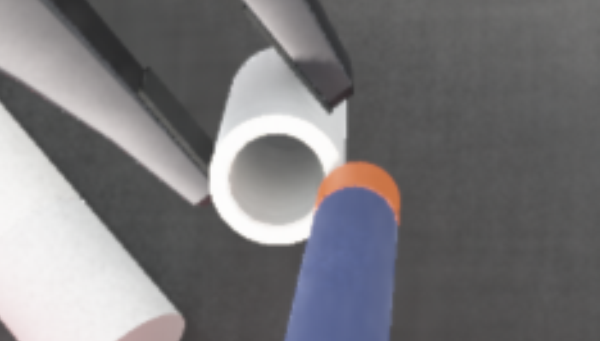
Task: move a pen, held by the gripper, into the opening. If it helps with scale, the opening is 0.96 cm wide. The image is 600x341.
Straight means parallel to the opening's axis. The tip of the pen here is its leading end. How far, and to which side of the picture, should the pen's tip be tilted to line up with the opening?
2.5° to the left

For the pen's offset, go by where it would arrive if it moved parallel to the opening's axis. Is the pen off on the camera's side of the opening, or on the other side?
the other side

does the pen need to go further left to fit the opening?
yes

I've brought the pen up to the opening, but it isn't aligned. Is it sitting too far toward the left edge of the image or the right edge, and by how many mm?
The right edge, 8 mm

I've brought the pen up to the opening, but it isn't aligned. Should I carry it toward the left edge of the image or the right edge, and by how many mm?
The left edge, 8 mm
